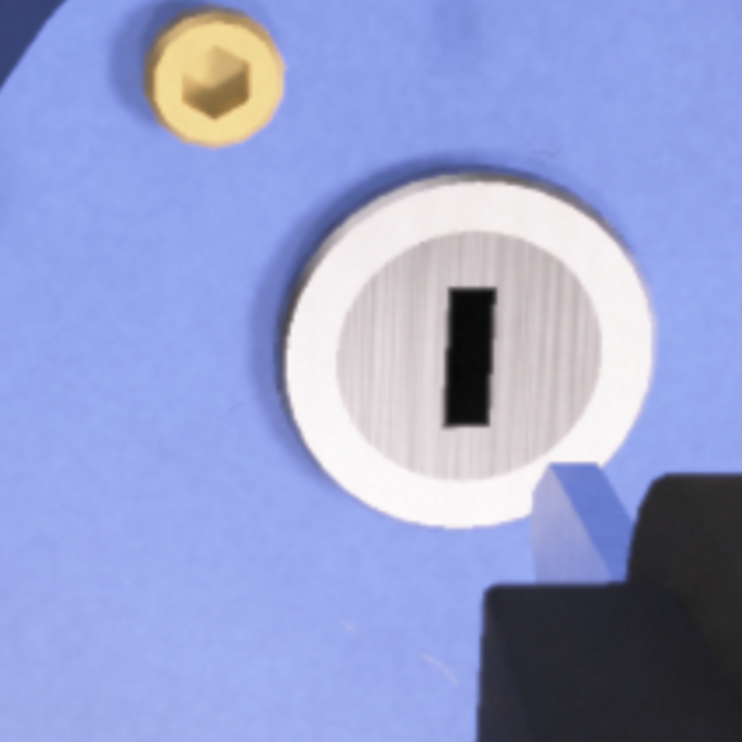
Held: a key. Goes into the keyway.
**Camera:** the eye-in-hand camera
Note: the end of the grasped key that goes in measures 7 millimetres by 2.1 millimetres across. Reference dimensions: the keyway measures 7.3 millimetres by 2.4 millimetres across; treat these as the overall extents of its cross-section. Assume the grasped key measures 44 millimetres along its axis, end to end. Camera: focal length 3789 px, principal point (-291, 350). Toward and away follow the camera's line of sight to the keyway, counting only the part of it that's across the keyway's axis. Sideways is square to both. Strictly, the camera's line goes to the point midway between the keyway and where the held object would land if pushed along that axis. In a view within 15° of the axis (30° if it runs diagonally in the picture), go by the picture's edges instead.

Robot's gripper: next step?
It's lined up and straight, so slide it straight in.
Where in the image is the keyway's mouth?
(469, 357)
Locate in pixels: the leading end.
(554, 513)
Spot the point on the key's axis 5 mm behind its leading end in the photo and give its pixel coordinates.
(577, 556)
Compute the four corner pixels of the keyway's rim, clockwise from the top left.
(447, 287), (496, 286), (489, 427), (441, 427)
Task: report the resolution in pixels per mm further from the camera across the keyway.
19.2
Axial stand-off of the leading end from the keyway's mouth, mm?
21 mm
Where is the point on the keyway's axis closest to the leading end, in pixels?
(554, 513)
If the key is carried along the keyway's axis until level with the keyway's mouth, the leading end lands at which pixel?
(469, 357)
